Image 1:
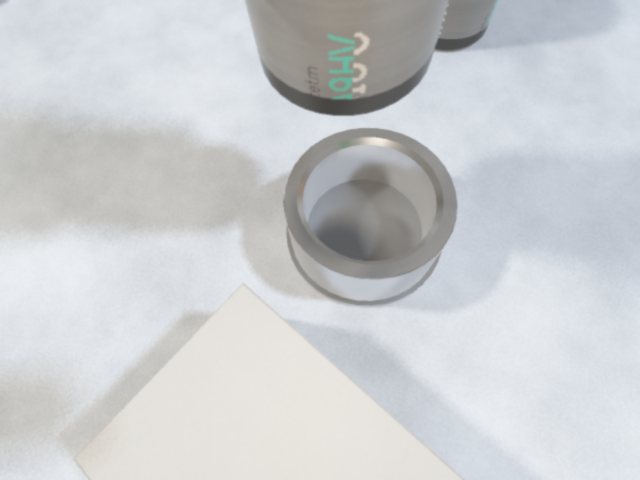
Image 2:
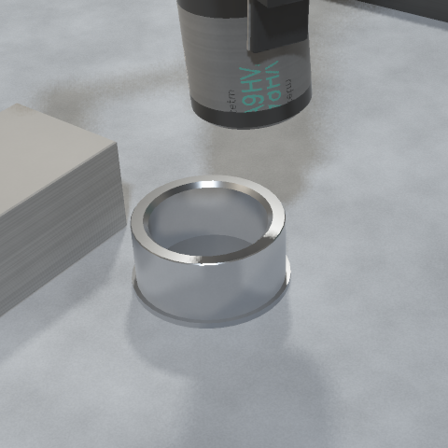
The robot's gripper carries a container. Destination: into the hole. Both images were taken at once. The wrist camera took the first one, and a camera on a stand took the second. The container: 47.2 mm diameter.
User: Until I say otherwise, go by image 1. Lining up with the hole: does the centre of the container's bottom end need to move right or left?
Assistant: Right
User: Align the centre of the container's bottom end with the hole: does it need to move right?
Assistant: Yes
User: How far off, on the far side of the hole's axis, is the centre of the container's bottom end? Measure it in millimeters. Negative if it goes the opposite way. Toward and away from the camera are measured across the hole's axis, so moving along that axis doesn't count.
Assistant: 18.7
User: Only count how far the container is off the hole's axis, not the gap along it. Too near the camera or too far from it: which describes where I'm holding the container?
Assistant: Too far from it.
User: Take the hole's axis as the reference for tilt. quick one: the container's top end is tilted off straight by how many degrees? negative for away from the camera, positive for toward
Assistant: +4°
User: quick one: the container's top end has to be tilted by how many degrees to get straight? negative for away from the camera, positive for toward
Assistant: -4°
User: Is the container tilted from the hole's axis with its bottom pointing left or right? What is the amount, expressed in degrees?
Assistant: Right, 1°
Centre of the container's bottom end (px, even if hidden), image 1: (345, 50)
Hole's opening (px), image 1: (369, 196)
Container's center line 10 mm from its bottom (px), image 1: (345, 18)
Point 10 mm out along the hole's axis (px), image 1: (371, 181)
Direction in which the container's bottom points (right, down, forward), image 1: [0.06, 0.34, 0.94]
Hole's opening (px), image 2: (207, 216)
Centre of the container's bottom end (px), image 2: (252, 101)
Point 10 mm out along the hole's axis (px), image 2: (206, 196)
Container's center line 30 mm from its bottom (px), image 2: (244, 30)
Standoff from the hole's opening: 46.4 mm
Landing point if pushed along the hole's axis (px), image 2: (254, 200)
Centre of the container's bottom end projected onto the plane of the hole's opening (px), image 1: (341, 151)
